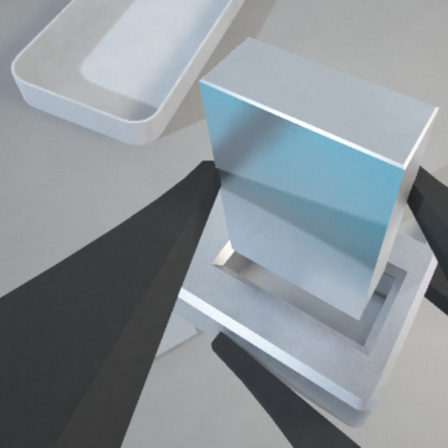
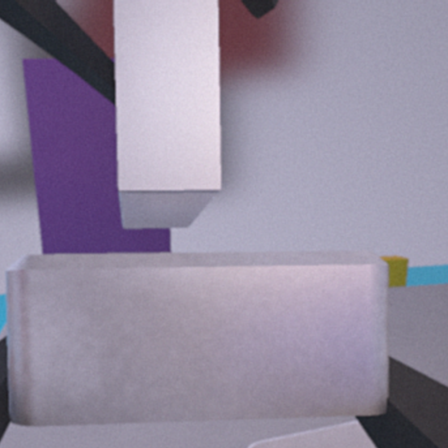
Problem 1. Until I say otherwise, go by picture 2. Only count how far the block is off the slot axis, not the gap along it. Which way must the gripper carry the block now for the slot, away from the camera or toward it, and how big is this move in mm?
Away from the camera, 0.6 mm.
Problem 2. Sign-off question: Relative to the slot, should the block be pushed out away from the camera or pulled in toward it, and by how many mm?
Out away from the camera, 0.6 mm
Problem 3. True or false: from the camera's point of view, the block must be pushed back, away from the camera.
True
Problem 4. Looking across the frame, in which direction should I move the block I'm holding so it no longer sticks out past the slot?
To the right.
